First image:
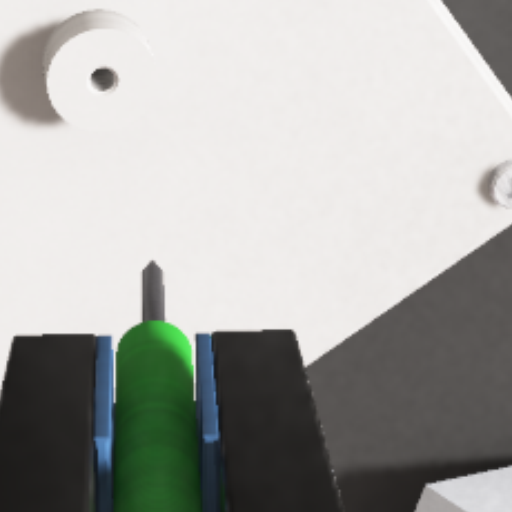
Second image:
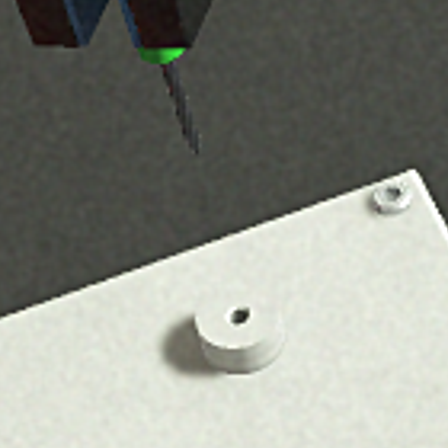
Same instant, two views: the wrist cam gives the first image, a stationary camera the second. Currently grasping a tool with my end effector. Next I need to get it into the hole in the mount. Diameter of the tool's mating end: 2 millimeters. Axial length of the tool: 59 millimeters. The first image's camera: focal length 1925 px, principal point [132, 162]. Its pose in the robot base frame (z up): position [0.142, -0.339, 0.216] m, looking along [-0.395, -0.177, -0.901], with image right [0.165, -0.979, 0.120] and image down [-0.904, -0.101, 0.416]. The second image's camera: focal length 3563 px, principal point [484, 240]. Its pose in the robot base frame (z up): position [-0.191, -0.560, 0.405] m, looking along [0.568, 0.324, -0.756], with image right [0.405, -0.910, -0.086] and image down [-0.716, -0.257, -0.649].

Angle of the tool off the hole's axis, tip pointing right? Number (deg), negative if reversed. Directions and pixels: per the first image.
6
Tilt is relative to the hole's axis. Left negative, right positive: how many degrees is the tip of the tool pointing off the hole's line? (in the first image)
6°
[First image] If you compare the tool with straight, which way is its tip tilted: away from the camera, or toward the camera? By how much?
Away from the camera, 6 degrees
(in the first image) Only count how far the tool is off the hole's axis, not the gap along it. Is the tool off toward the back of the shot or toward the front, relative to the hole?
Toward the back
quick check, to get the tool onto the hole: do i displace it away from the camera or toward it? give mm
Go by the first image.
toward the camera, 2.7 mm
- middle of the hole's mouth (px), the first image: [102, 80]
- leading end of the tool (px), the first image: [152, 261]
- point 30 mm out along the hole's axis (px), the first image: [137, 204]
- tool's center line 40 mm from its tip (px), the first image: [157, 491]
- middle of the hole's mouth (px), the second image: [237, 315]
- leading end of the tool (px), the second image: [197, 154]
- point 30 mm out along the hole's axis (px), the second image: [206, 171]
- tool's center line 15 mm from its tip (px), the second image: [169, 68]
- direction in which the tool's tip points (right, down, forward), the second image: [0.18, 0.71, 0.68]
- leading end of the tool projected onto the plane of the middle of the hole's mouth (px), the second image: [236, 330]
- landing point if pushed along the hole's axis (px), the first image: [108, 103]
